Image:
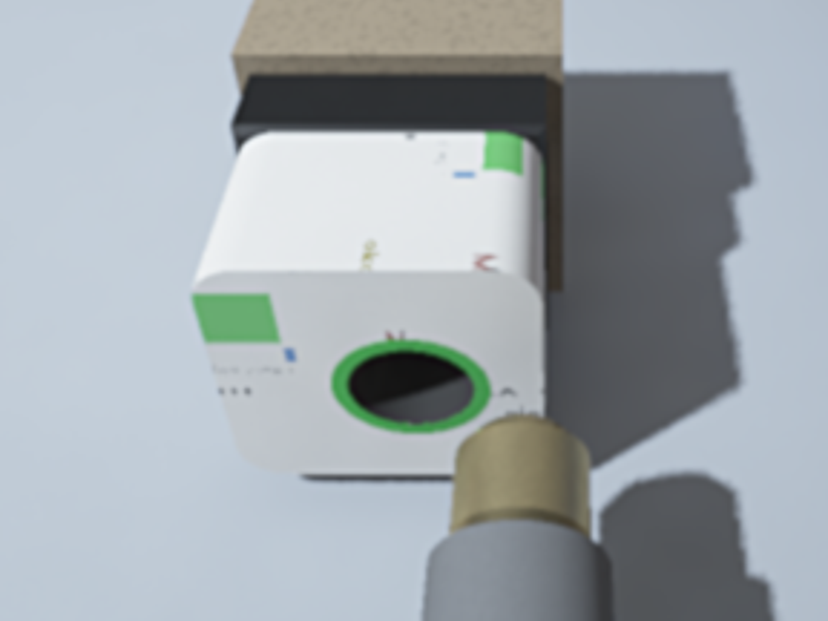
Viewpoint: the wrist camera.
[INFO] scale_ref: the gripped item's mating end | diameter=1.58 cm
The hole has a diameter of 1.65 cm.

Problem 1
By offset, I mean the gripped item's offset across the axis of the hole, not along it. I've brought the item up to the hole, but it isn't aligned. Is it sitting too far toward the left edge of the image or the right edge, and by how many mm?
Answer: The right edge, 14.2 mm
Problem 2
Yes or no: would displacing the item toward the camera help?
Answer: No
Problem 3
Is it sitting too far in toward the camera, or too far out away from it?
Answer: Too far in toward the camera
